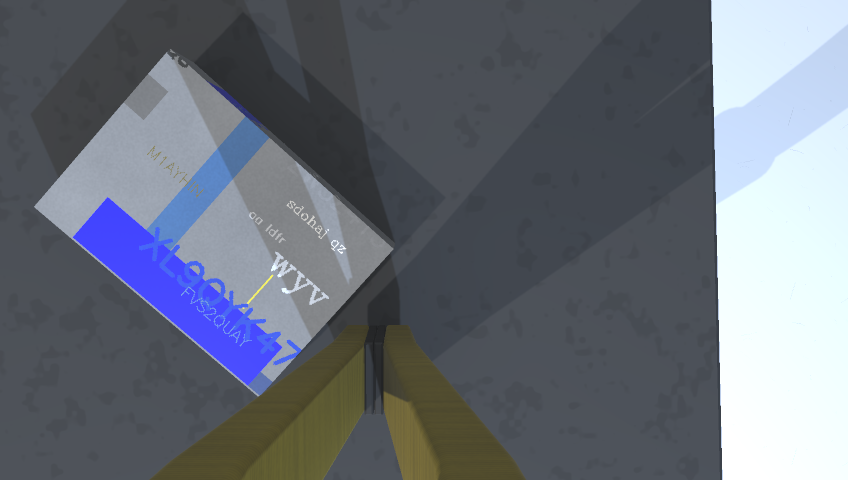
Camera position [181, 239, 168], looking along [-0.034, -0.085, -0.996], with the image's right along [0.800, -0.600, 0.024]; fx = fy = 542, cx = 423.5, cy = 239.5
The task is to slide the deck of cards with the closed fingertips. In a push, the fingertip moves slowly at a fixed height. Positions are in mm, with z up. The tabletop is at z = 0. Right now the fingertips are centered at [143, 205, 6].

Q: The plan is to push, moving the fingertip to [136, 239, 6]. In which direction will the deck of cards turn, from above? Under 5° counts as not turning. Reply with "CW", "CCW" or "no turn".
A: no turn
